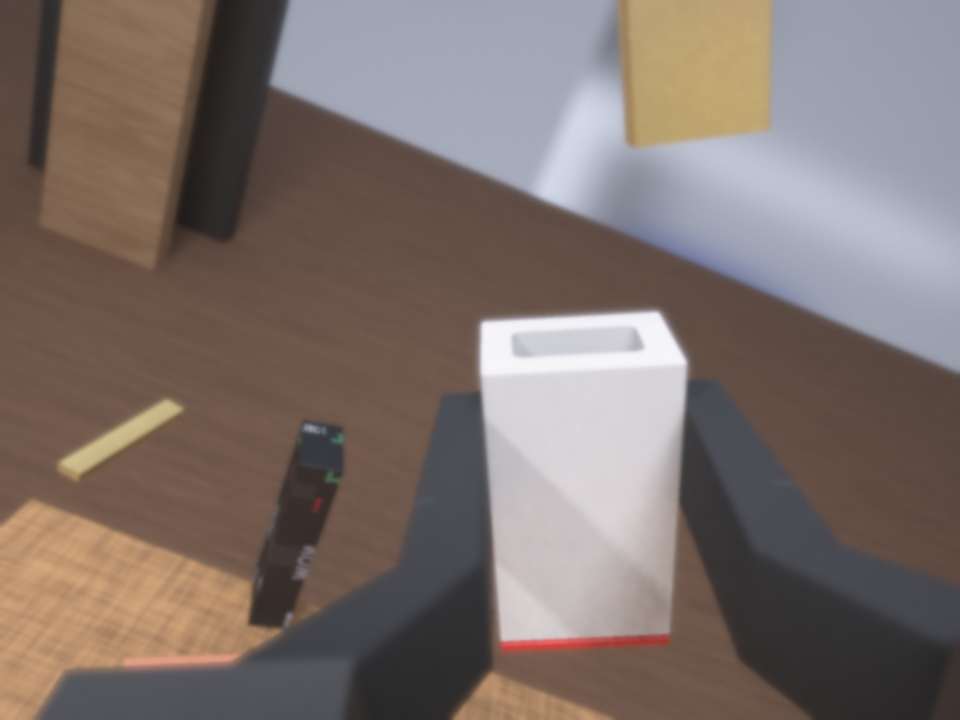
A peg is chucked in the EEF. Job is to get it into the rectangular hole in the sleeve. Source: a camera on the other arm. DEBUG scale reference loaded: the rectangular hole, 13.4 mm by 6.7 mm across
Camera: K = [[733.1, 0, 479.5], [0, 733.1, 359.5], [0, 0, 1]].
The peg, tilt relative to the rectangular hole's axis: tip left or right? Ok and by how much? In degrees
right, 4°
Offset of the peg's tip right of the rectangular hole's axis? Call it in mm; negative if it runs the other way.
10.7
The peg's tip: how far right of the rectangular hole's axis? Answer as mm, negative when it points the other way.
10.7
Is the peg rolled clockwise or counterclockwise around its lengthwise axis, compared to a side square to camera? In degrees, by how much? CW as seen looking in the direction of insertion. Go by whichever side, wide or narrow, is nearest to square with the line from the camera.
counterclockwise, 14°
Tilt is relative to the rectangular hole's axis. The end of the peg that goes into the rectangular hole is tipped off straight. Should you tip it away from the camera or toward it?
away
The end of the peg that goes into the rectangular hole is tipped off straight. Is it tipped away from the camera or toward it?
toward
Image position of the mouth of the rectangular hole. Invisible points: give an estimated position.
(576, 341)
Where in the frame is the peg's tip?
(694, 136)
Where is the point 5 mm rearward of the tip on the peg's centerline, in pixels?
(693, 78)
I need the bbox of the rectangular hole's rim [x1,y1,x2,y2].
[510, 324, 648, 359]
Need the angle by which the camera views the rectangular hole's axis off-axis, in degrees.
65°
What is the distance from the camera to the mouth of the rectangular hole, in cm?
7.6 cm
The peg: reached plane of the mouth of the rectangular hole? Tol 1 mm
no
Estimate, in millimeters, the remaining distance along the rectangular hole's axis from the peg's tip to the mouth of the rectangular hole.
19.9 mm
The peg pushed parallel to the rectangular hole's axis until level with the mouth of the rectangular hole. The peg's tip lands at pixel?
(682, 337)
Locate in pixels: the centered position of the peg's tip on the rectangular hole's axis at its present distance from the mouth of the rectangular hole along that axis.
(574, 143)
